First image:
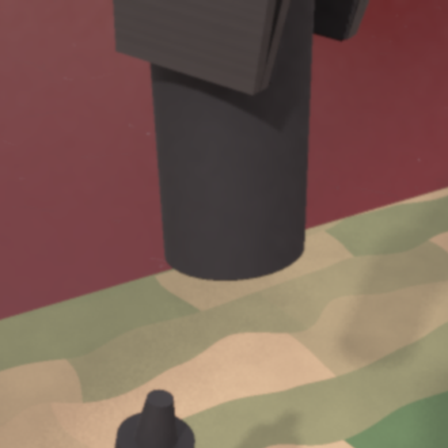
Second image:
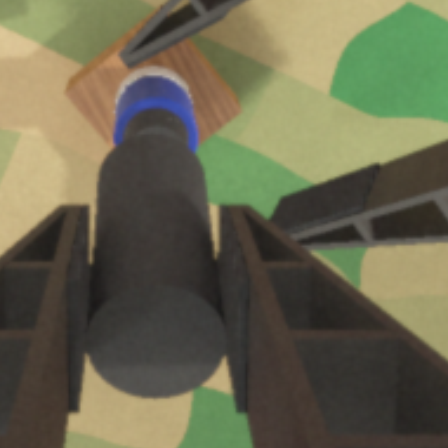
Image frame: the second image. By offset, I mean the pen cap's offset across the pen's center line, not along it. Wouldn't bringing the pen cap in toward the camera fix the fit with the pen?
No
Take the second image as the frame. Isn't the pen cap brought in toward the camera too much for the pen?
Yes
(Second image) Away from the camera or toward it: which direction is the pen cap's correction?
Away from the camera.
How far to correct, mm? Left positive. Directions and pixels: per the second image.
-1.3 mm
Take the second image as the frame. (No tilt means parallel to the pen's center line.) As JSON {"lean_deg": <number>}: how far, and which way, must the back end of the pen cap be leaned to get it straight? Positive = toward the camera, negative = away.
{"lean_deg": 11}
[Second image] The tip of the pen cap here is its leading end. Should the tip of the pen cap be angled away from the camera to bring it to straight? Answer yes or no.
yes
